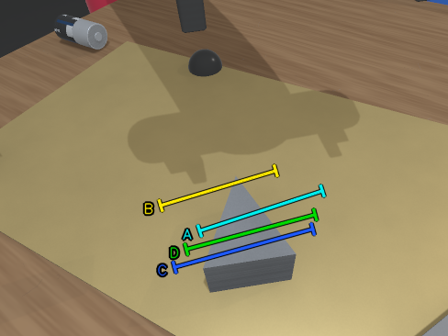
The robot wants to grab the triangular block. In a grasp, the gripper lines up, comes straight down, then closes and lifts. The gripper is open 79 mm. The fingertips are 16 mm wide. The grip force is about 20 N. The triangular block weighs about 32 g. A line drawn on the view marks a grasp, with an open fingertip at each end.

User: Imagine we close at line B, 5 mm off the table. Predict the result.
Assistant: The fingers miss it, and close on air.
